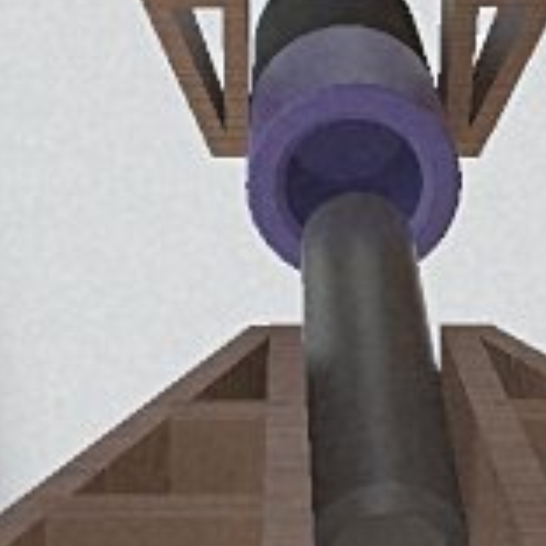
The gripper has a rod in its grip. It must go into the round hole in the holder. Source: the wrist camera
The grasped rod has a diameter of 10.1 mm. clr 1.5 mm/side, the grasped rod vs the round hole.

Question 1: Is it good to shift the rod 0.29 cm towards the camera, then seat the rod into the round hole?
Yes. It's already straight, so go ahead.

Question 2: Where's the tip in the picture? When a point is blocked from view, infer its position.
[357, 238]

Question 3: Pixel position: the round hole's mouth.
[353, 187]

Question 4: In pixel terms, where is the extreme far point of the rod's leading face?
[361, 276]

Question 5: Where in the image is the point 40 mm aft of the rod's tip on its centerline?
[381, 484]

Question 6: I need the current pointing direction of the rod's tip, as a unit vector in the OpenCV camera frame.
[0.00, -0.40, 0.92]

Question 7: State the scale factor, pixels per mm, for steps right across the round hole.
10.7

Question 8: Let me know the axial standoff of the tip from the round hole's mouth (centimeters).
0.51 cm

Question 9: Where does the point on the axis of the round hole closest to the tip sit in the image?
[356, 208]

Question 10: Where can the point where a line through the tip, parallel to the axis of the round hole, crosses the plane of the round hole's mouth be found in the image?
[354, 217]
